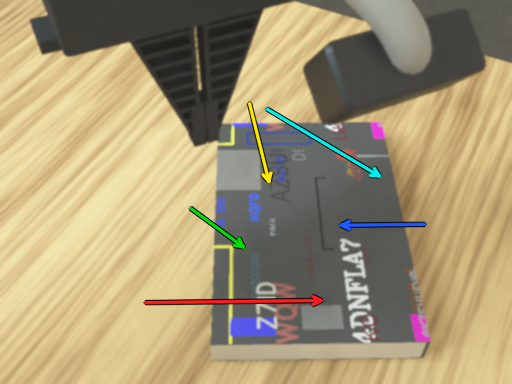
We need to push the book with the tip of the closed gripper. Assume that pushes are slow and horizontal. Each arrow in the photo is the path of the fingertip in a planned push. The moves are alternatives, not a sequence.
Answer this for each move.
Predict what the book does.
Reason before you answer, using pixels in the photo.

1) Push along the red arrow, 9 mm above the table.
Center of mass: (307, 226)
Path: (145, 302) to (321, 300)
Looking along the push, its line passes 57 mm right of the center of mass.
Pushing on the right turns it counterclockwise.
Answer: It slides, and turns counterclockwise by about 30° (seen from above).

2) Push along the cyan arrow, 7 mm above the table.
Center of mass: (307, 226)
Path: (267, 109) to (379, 175)
Looking along the push, its line passes 72 mm left of the center of mass.
Pushing on the left turns it clockwise.
Answer: It slides, and turns clockwise by about 30° (seen from above).
